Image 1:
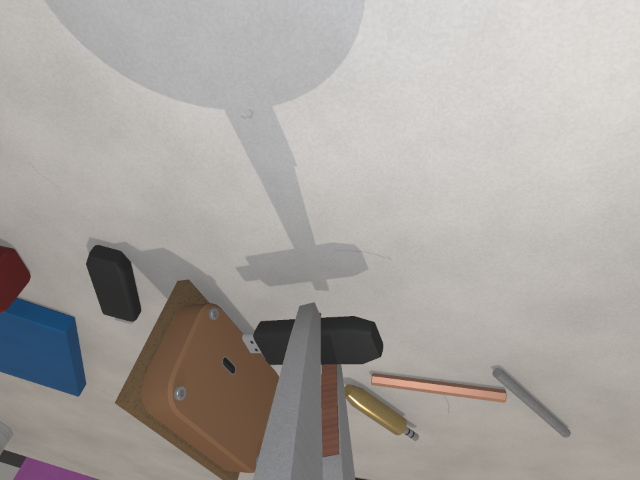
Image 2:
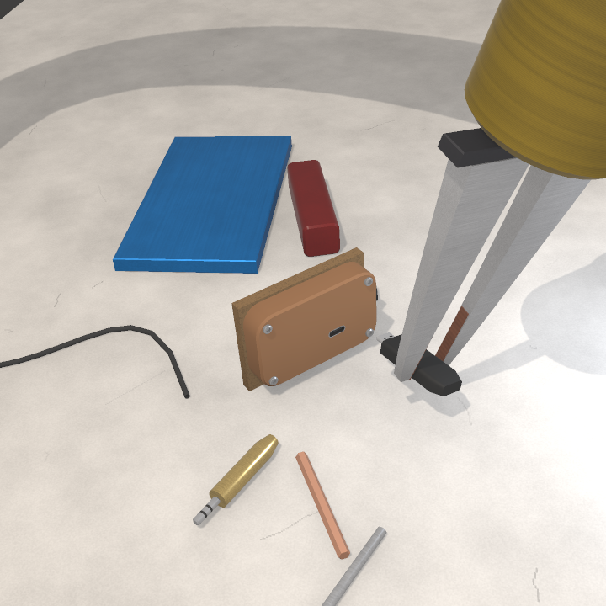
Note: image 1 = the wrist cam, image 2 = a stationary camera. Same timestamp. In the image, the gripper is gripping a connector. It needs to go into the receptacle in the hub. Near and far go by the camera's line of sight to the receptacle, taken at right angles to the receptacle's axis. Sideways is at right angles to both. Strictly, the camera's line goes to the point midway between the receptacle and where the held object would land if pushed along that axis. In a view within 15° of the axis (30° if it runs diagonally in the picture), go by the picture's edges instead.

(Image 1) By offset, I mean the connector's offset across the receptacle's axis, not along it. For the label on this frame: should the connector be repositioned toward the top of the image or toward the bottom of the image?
Bottom
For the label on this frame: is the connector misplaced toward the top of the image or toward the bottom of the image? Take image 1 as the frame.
Top
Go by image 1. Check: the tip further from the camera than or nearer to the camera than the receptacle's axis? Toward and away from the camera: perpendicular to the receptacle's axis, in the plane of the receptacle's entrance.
nearer
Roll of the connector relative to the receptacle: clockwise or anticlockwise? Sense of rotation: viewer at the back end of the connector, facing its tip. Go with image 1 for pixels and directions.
clockwise
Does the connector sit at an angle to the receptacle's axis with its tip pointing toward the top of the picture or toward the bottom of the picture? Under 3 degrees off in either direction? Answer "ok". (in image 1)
ok
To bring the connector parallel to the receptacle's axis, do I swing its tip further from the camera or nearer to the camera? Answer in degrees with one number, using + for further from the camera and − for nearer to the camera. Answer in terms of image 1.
-1
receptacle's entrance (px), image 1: (229, 365)
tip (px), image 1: (247, 343)
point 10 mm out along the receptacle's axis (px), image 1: (251, 365)
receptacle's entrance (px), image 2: (336, 331)
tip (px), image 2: (383, 336)
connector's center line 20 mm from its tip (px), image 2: (411, 357)
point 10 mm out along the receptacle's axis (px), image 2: (349, 342)
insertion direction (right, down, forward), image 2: [-0.56, -0.48, 0.68]
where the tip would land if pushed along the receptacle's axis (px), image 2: (361, 318)
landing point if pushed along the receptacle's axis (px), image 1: (208, 345)
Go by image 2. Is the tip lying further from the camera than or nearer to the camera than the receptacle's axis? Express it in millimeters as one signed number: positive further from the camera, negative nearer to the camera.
8.0
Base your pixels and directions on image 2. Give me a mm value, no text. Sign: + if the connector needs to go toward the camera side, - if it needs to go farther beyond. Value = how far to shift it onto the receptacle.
8.0
